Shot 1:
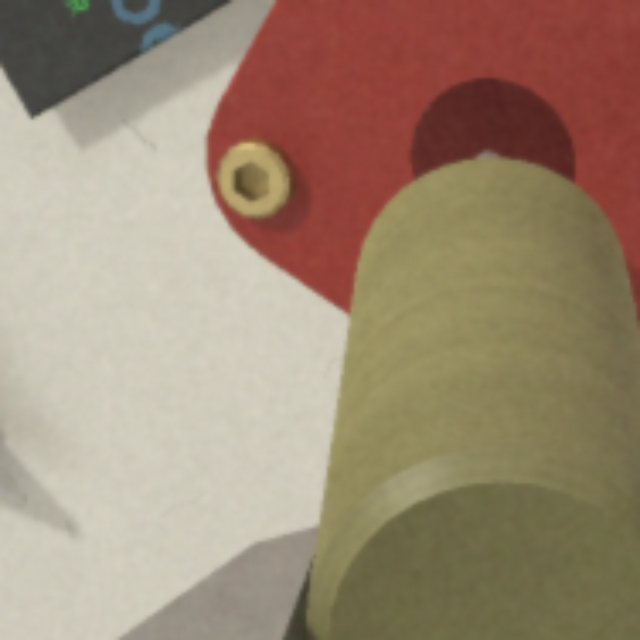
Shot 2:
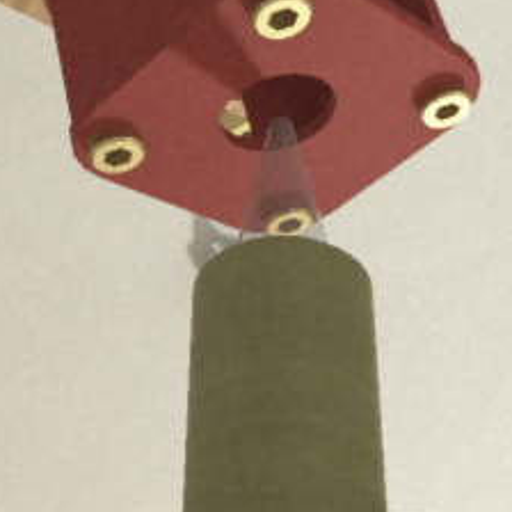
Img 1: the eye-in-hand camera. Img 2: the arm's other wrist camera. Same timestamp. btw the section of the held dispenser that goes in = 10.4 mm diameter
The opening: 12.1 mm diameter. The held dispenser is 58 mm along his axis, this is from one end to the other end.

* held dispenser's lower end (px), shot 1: (488, 165)
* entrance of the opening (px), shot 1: (492, 161)
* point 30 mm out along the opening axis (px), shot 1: (363, 303)
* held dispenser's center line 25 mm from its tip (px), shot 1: (492, 312)
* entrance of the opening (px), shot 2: (278, 113)
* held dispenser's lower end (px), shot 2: (281, 124)
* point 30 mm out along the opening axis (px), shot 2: (356, 374)
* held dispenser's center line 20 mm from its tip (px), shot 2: (282, 281)
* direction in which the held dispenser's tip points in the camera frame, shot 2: [-0.01, -0.77, 0.64]
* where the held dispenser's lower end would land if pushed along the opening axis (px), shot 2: (278, 114)
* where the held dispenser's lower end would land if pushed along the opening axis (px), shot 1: (492, 160)
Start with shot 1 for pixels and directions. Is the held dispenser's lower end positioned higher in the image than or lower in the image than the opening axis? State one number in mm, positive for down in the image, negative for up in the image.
-0.1
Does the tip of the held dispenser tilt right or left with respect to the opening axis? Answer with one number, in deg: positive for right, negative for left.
-15
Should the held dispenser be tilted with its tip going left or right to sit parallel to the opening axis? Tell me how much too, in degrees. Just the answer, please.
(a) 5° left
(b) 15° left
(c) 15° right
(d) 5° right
c
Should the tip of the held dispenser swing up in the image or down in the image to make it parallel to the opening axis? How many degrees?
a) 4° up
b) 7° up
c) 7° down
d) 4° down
d
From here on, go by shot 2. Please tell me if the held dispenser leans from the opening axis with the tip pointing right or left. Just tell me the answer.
right
